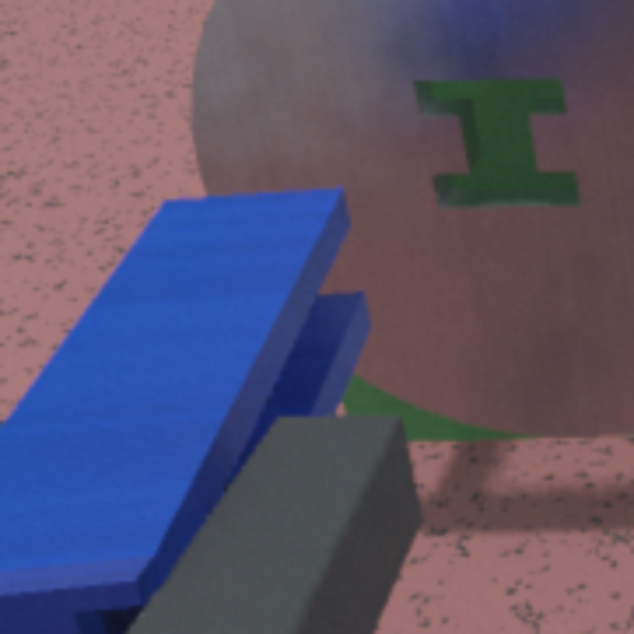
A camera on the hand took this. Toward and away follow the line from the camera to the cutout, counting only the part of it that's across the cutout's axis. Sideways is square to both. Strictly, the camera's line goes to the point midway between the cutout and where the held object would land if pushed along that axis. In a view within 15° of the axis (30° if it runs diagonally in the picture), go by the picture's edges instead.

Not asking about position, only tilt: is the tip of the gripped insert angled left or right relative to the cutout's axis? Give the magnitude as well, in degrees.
Left, 6°
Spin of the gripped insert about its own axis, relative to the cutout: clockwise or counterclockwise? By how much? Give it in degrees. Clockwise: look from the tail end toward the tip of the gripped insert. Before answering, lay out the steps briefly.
Across its tip, its midline runs from (198, 265) to (349, 254)
Matched to the cutout, that would run from (198, 266) to (349, 253)
So it's rolled about 1° clockwise
Answer: Clockwise, 1°
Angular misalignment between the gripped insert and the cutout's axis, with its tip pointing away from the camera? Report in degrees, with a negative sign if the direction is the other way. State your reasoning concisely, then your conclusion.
Tip at (274, 259)
30 mm back along its center line: (158, 470)
If it were straight, that would be at (96, 475)
The difference has a component of 30.1 px towards the camera
At about 11.17 px/mm, that's 30.1 / 11.17 = 2.7 mm
Its tail end leans asin(2.7 / 30) = 5° that way, so its tip points away from the camera
Answer: 5
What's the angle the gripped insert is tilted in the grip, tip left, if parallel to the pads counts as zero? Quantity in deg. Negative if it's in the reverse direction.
8
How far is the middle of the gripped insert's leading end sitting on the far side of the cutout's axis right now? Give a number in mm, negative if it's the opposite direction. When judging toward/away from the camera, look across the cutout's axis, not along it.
8.8
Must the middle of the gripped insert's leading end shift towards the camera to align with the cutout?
Yes
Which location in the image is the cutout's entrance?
(498, 144)
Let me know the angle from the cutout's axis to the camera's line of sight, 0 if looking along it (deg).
31°
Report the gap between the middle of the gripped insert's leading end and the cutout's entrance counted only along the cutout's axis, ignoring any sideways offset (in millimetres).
21.3 mm
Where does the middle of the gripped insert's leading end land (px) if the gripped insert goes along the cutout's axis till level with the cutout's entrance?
(364, 151)
